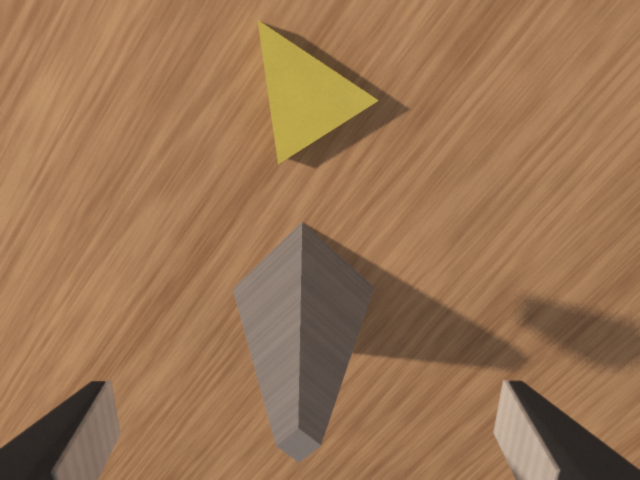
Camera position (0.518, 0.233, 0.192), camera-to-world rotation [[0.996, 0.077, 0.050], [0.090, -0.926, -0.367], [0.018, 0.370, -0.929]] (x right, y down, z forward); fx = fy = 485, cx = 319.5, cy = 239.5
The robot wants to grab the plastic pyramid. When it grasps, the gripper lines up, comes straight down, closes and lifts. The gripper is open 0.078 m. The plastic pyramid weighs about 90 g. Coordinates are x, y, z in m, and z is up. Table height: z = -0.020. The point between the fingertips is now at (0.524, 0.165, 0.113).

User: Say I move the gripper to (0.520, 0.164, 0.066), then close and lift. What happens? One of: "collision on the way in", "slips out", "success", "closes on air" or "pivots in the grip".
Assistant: closes on air

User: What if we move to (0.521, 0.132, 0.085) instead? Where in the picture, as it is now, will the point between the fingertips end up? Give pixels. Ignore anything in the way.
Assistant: (290, 430)

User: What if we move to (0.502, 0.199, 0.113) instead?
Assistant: (203, 244)

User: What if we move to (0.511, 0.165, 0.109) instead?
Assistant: (249, 392)

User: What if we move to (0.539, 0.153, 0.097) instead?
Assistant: (367, 405)

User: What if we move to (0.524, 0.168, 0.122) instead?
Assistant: (310, 425)

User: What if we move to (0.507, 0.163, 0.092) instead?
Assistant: (239, 349)
